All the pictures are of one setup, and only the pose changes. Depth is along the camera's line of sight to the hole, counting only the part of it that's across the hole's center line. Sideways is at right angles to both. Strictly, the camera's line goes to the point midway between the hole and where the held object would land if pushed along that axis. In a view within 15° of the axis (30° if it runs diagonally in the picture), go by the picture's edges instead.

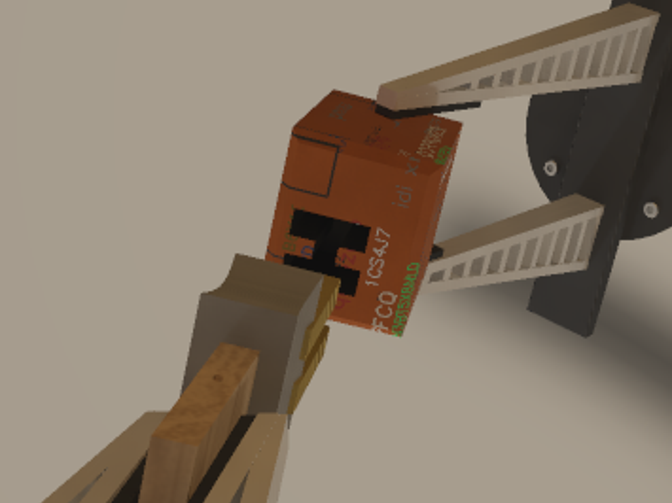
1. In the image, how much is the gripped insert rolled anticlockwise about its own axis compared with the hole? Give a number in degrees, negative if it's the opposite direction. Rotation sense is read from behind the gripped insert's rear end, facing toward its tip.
0

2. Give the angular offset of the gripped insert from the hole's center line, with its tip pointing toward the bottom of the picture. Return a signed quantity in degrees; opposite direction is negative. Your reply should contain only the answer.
0

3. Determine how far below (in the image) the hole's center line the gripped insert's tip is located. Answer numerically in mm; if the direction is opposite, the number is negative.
0.0
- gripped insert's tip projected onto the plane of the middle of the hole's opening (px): (325, 253)
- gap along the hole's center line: 24.0 mm

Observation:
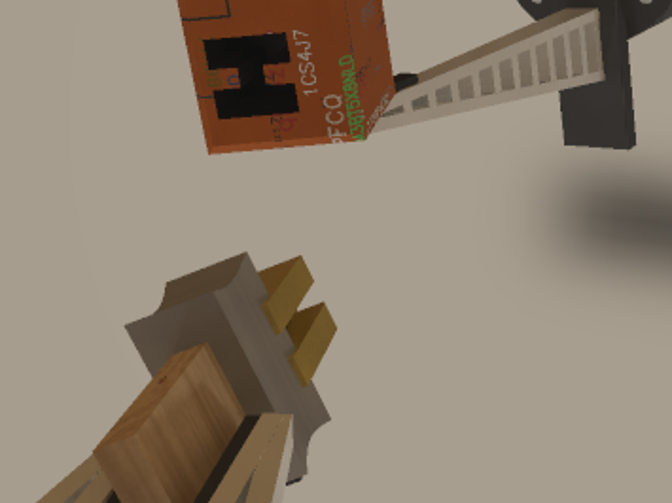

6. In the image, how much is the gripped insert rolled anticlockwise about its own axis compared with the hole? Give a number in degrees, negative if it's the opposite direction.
16

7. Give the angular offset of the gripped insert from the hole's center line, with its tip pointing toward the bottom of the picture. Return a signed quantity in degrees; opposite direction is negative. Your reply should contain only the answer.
3

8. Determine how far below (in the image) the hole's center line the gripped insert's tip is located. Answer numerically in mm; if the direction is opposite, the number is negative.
33.5
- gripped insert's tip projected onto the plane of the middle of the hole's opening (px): (311, 255)
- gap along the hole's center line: 20.4 mm

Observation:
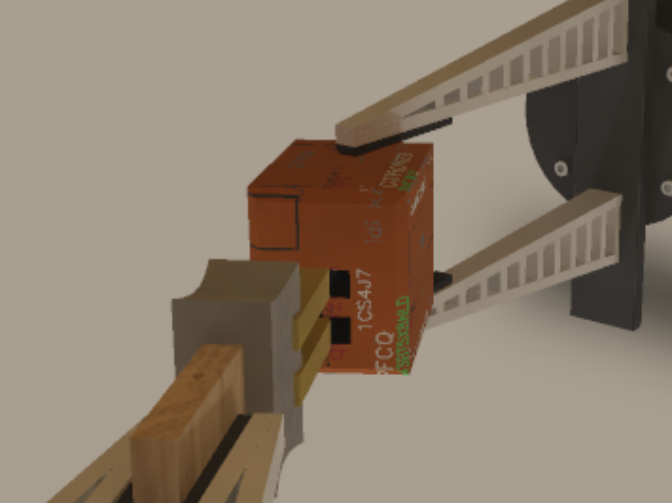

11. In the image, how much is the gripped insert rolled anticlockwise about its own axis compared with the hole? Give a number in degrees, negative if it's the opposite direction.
-1

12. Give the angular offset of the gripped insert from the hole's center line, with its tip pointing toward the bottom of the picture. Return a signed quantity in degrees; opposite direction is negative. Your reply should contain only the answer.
0

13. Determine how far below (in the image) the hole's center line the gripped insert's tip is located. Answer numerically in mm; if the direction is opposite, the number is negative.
-7.0
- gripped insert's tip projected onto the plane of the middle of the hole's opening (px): (311, 270)
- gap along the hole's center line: 15.4 mm

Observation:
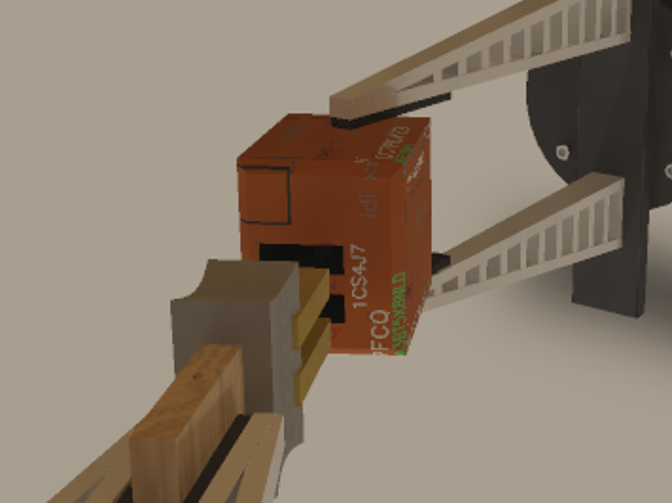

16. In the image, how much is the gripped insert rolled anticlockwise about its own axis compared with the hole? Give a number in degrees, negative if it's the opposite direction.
0

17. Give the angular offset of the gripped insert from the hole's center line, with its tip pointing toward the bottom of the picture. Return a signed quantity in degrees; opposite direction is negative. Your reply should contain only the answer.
0

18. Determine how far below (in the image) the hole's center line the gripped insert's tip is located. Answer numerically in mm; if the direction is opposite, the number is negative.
0.0
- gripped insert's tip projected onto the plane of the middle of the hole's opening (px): (302, 283)
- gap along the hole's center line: 9.2 mm

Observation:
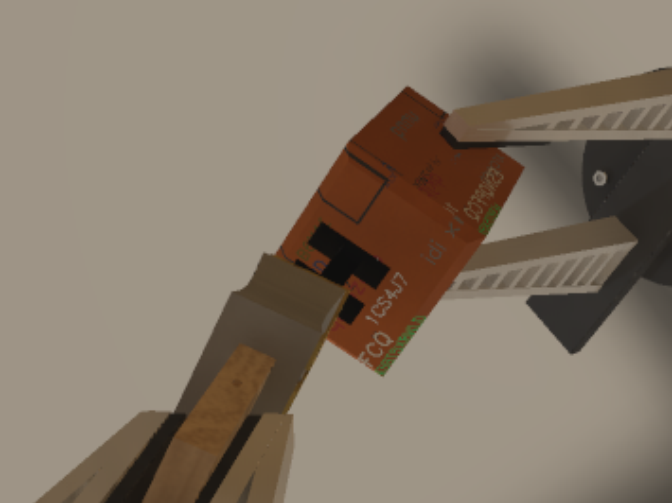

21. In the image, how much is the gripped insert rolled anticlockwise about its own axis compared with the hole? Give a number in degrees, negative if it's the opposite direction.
7

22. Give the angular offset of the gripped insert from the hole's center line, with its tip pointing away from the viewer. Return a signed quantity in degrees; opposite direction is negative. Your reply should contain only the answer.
9
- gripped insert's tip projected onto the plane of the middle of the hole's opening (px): (322, 272)
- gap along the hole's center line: 11.9 mm

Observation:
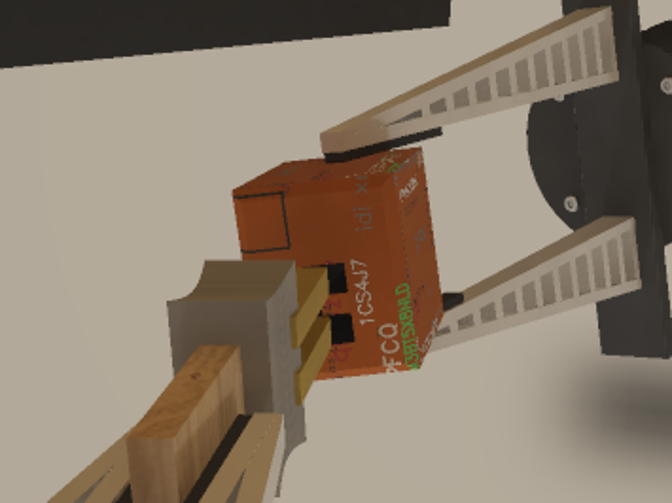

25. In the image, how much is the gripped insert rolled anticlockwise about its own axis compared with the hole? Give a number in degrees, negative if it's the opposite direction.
-7

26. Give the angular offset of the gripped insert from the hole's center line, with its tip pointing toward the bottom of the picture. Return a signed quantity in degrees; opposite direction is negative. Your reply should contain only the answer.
-7

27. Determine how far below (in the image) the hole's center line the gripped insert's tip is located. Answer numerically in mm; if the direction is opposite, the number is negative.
-3.4
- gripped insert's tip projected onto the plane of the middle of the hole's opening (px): (304, 288)
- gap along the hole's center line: 10.6 mm

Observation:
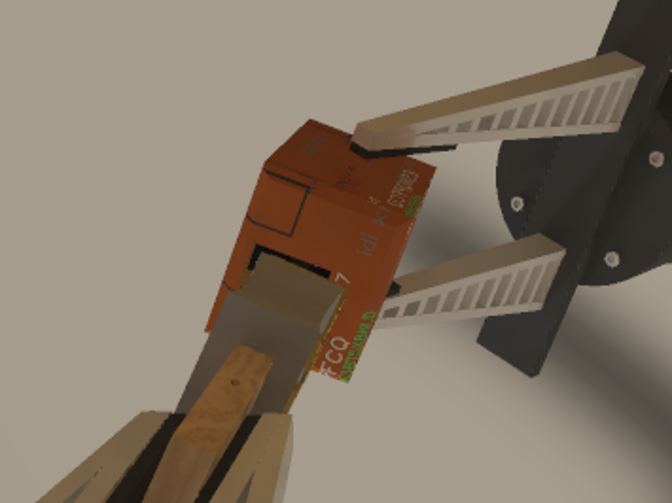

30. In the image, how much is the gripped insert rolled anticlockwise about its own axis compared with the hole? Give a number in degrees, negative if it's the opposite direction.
-4

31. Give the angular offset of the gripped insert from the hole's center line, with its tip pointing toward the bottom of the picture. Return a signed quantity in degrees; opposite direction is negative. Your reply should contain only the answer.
0

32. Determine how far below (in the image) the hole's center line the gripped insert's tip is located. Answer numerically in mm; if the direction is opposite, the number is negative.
-5.6
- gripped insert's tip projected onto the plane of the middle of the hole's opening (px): (322, 262)
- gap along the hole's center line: 19.3 mm

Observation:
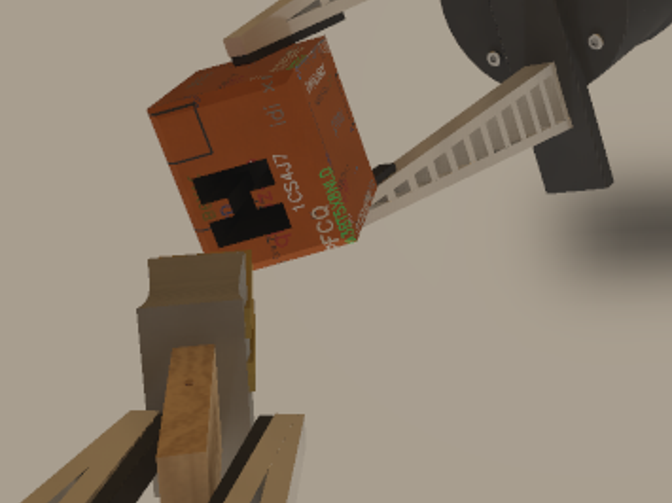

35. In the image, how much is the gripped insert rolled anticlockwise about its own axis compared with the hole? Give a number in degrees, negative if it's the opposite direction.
-17

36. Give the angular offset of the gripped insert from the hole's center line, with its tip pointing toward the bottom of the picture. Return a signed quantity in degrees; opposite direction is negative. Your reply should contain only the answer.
-4

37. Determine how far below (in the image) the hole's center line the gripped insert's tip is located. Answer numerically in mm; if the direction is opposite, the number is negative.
4.4
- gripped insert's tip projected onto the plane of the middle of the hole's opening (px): (251, 225)
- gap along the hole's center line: 29.4 mm
